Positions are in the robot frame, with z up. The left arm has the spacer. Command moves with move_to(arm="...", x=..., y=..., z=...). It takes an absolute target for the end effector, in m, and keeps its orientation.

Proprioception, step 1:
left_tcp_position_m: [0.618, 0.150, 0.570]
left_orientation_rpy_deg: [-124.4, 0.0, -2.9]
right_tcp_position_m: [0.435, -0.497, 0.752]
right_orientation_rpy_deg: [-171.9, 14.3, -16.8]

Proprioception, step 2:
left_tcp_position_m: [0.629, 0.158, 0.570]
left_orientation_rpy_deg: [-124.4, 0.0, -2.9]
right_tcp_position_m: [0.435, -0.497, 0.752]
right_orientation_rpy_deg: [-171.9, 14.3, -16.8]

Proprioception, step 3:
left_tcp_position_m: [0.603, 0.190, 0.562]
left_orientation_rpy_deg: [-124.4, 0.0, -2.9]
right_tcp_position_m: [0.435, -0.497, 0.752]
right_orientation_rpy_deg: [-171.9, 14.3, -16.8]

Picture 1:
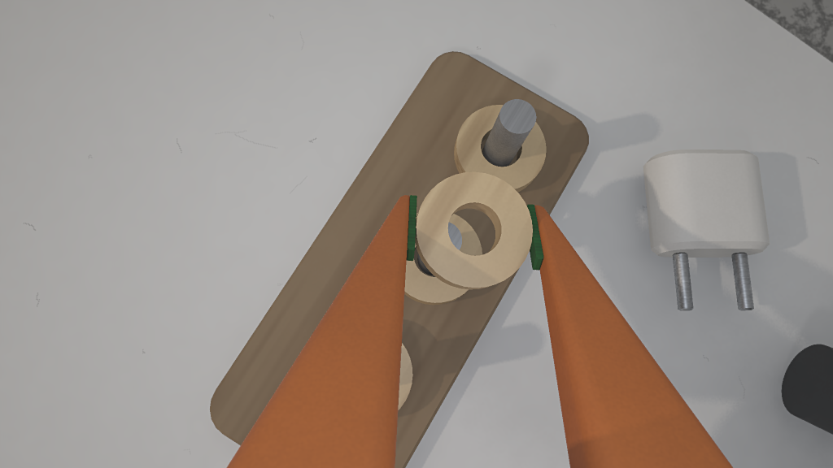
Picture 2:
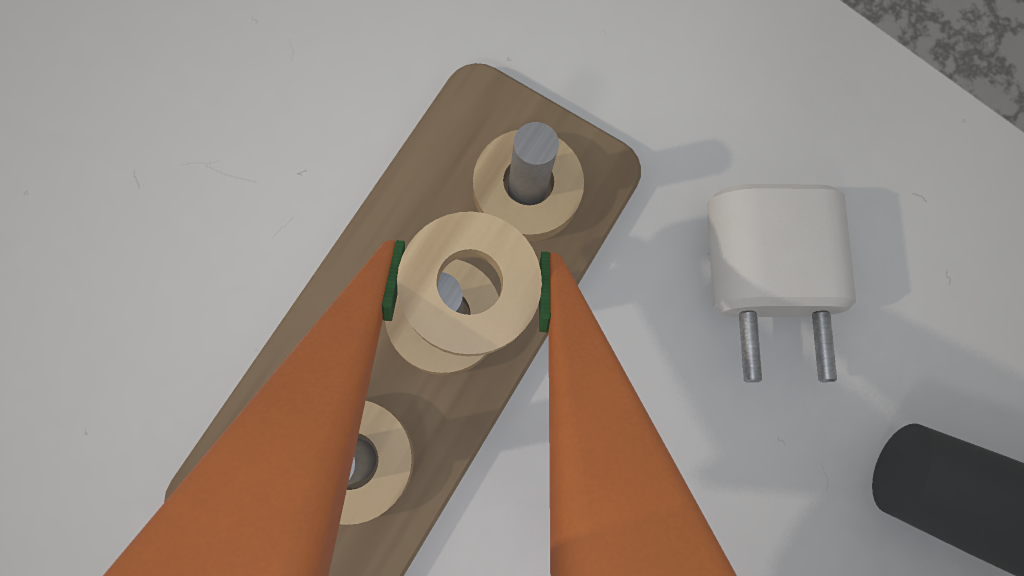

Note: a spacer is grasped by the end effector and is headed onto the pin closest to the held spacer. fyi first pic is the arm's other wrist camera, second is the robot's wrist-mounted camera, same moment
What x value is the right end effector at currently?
0.435
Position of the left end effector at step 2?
[0.629, 0.158, 0.570]
